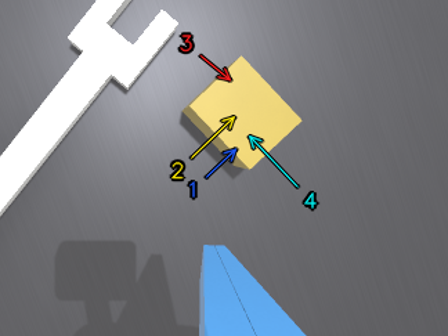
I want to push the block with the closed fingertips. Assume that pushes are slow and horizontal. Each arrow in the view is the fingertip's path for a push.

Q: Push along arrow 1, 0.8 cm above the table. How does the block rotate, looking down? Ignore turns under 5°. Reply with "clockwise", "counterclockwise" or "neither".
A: counterclockwise
